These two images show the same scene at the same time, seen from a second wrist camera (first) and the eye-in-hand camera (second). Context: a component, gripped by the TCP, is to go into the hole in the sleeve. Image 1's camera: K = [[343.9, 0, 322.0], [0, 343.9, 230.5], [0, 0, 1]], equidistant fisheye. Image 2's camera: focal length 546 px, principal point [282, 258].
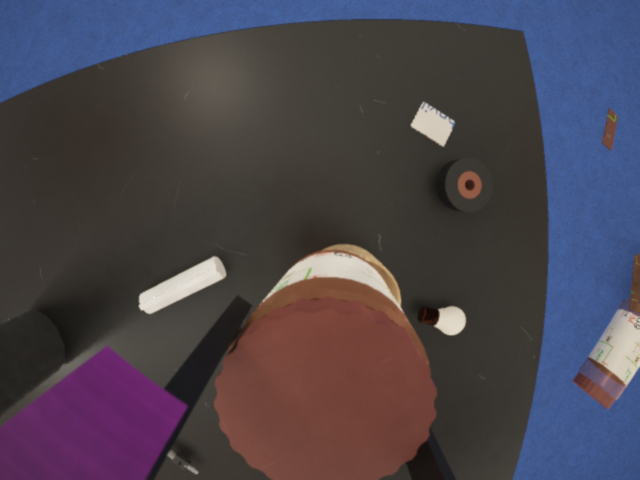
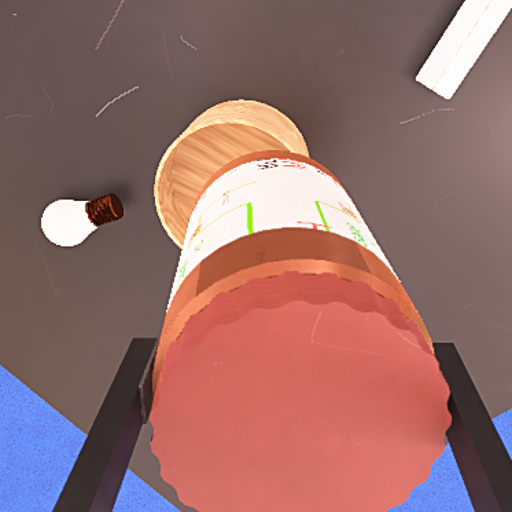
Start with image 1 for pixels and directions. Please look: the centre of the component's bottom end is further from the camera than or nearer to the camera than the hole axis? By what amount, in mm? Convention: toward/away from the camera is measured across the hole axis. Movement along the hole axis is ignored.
15.9 mm nearer

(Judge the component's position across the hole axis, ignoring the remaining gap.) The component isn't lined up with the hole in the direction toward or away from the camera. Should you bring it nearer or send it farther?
Farther

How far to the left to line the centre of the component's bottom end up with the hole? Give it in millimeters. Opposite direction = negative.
-10.0

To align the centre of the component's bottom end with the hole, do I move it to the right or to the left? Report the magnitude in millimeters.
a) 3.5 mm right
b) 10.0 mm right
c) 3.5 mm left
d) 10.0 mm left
b

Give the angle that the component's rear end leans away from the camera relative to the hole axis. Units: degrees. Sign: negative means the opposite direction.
-4

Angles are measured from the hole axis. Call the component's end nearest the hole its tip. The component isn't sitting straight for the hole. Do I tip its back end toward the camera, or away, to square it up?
Away
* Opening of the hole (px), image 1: [351, 306]
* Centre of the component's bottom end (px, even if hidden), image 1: [332, 303]
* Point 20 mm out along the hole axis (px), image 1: [355, 316]
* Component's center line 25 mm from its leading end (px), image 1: [331, 317]
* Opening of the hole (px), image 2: [232, 198]
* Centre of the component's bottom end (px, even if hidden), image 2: [272, 229]
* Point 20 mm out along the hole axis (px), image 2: [226, 214]
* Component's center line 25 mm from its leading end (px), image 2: [276, 256]
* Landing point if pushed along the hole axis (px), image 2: [276, 203]
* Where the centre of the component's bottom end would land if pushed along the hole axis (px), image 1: [329, 288]

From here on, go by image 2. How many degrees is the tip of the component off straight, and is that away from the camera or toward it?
2°, away from the camera
